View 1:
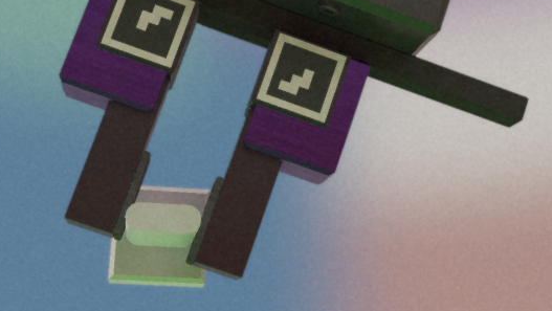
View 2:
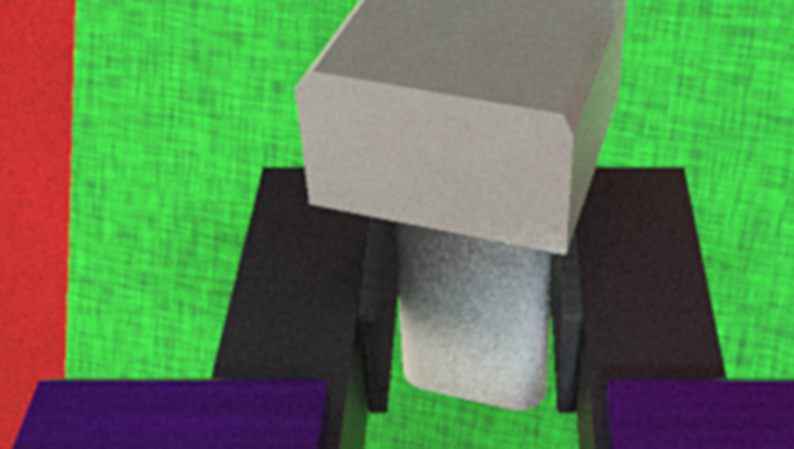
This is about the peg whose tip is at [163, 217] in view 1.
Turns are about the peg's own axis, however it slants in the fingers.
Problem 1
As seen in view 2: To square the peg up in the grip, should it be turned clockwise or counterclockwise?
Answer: counterclockwise

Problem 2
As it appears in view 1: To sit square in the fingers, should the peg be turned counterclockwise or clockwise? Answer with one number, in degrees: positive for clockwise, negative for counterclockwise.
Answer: 16

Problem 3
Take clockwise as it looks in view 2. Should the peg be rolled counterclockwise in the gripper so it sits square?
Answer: yes
